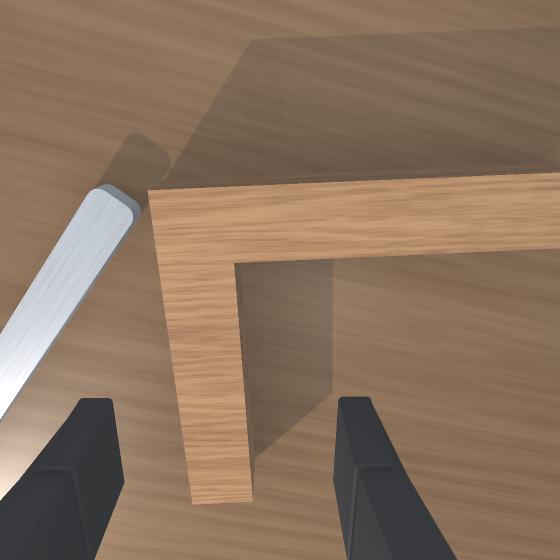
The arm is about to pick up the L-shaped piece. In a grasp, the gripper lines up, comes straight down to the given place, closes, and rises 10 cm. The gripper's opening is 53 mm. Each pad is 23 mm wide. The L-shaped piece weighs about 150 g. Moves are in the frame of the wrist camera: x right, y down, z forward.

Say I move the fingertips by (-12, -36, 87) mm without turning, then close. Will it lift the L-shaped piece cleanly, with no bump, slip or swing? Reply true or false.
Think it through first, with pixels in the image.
Open fingertips: (163, 287) and (283, 287)
Their height above the table: 12 mm
Way in: clear.
The fingers overlap it by 17 mm from their tips.
Width at the pads: 29 mm
Once gripped, the pads press on it head-on.
Weight: about 150 g
Center of mass: (295, 288), 40 mm horizontally from the middle of where it's gripped
The pads can hold that.
Answer: true
